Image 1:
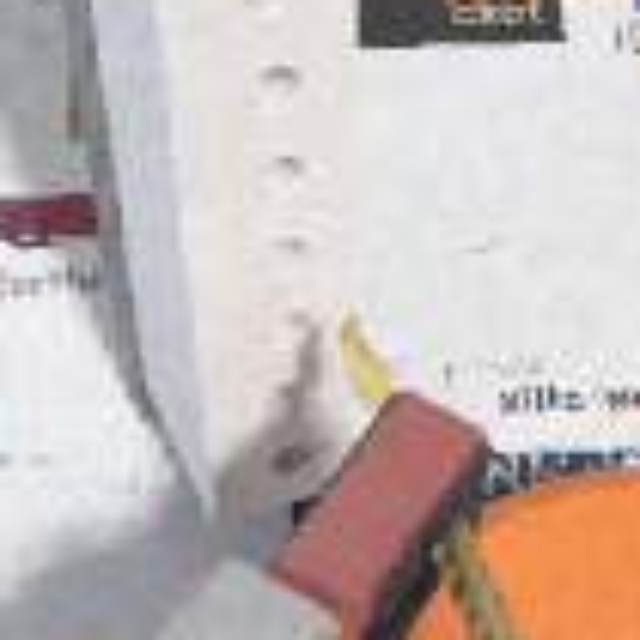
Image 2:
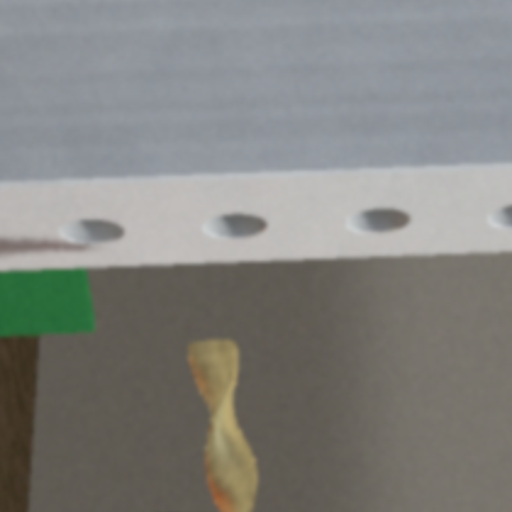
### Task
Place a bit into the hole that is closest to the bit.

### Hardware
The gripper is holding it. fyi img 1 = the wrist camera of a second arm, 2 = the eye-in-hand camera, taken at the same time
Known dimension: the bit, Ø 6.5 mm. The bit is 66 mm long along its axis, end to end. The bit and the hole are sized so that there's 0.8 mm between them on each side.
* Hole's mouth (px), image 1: (282, 259)
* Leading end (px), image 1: (349, 330)
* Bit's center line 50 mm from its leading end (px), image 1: (465, 573)
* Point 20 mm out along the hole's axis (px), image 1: (334, 353)
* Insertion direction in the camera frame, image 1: [-0.40, -0.77, 0.50]
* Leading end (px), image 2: (211, 344)
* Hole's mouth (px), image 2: (235, 226)
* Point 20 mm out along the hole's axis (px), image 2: (241, 374)
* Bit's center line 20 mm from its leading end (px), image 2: (234, 488)
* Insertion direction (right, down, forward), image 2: [-0.04, -0.98, 0.20]
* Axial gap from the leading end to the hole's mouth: 14 mm
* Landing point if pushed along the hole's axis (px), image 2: (208, 242)
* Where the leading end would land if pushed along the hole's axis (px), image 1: (312, 264)
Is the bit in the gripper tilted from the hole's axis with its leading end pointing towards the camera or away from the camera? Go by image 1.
Away
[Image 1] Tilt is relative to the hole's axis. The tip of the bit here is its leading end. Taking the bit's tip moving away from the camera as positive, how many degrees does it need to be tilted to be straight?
-7.7°
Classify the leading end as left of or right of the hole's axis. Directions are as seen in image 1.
Right
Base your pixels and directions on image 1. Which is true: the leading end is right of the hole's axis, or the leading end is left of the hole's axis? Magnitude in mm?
Right, 4 mm
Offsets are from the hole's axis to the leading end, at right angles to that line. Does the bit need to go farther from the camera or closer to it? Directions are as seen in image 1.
Closer to the camera, by 5 mm.
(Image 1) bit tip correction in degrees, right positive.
-2.7
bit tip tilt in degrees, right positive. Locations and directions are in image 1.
2.7
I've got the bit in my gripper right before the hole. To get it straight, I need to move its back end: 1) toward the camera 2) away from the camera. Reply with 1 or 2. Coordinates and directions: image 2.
2
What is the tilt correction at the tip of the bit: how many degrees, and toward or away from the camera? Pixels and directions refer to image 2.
4.9° toward the camera
